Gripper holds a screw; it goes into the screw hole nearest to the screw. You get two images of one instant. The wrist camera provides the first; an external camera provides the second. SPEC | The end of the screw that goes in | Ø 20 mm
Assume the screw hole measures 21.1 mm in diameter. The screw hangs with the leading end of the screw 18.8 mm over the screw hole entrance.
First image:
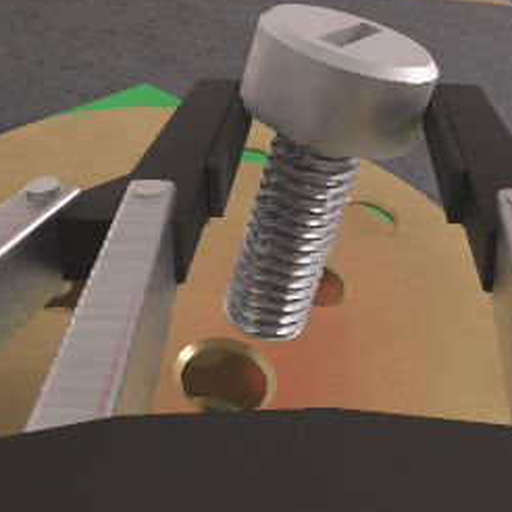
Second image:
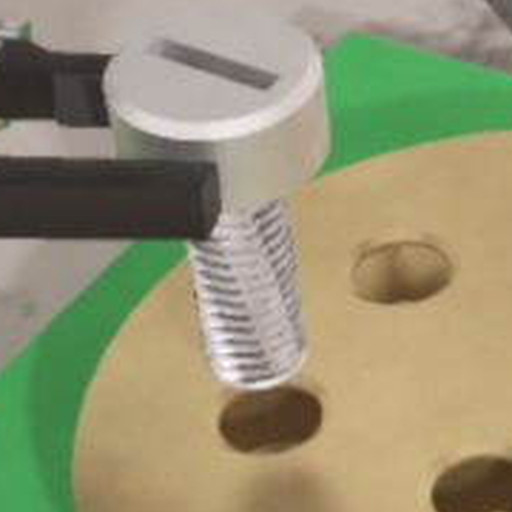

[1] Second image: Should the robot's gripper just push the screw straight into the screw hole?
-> No. Shift the screw 4.5 mm farther from the camera. Then push it straight in.
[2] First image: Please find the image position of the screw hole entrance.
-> [225, 375]
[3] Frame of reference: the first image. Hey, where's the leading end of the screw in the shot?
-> [263, 315]
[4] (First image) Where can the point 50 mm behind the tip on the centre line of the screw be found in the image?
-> [324, 123]
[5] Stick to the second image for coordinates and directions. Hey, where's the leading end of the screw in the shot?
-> [256, 357]
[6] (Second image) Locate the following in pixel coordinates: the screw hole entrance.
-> [269, 412]
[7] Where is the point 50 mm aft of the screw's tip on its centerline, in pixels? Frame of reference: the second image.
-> [225, 154]
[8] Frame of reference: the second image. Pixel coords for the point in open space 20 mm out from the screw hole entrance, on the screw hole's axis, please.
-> [254, 337]
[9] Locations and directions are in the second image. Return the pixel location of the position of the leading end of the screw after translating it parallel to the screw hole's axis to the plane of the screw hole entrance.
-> [270, 427]
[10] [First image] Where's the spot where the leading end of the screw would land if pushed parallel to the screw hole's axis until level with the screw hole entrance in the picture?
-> [244, 376]
